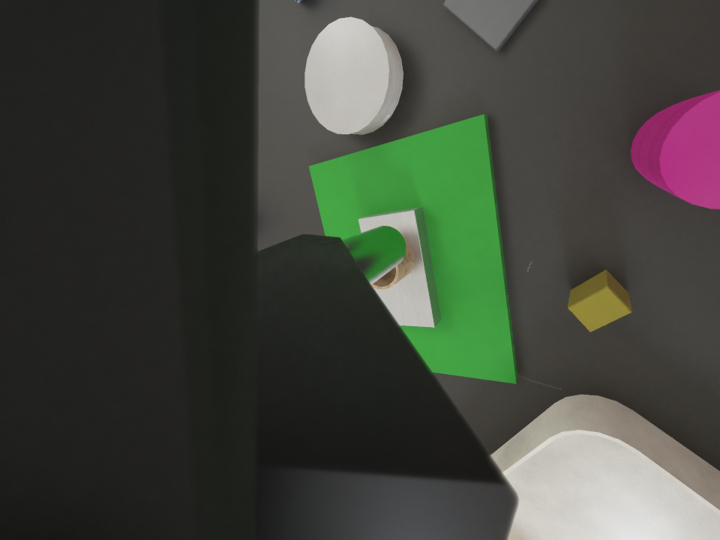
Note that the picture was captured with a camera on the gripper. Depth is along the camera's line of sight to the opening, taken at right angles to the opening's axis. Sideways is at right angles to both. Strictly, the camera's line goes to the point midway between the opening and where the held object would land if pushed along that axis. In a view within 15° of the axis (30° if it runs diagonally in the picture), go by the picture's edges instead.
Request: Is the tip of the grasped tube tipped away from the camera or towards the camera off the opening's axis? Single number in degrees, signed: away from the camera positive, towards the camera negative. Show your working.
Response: Tip at x=385, y=247
30 mm back along its center line: x=365, y=258
If it were straight, that would be at x=356, y=262
The difference has a component of 8.8 px towards the camera
At about 1.6 px/mm, that's 8.8 / 1.6 = 5.5 mm
Its tail end leans asin(5.5 / 30) = 11° that way, so its tip points away from the camera
Answer: 11
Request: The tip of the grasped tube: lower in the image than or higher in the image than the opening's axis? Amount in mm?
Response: Higher, 8.9 mm
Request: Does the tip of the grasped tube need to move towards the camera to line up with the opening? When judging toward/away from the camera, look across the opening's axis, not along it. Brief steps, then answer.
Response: Tip at x=385, y=247, opening at x=378, y=267
Gap along the axis ≈ 23.0 mm
Pushed straight in, it lands at x=403, y=238
Its miss has a component of 36.4 px towards the camera
Scale that way ≈ 1.31 px/mm
Offset = 36.4 / 1.31 = 27.8 mm
Answer: No
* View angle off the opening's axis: 35 degrees
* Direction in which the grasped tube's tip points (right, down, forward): [0.40, -0.24, 0.89]
